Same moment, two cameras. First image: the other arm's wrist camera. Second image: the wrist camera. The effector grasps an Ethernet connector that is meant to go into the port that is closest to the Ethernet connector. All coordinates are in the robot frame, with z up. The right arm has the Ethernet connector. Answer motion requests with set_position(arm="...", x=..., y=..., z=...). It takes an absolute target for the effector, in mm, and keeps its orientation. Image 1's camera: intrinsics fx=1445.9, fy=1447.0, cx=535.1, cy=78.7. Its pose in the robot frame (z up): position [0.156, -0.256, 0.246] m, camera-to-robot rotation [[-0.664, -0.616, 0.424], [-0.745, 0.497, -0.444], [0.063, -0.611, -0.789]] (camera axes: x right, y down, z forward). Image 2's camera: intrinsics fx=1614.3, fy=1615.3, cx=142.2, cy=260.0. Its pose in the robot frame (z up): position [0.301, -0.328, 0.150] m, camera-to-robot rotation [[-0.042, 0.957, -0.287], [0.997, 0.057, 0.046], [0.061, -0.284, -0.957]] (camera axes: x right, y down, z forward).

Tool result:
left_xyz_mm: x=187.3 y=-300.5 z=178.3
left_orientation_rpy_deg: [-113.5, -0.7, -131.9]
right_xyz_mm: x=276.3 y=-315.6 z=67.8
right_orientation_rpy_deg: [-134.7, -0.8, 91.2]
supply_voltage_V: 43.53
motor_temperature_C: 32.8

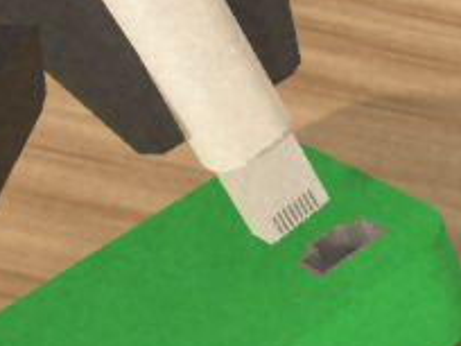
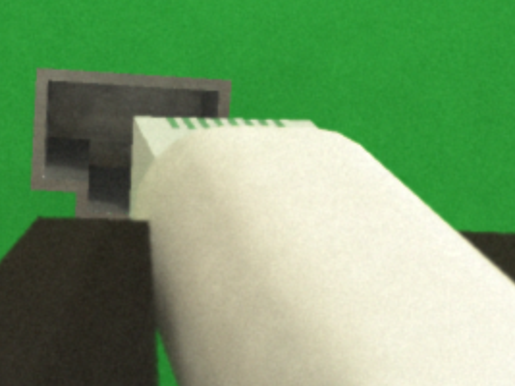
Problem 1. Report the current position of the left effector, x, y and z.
x=187.3 y=-300.5 z=178.3
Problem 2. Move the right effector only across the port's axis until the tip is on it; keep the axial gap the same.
set_position(arm="right", x=276.4, y=-321.2, z=67.7)
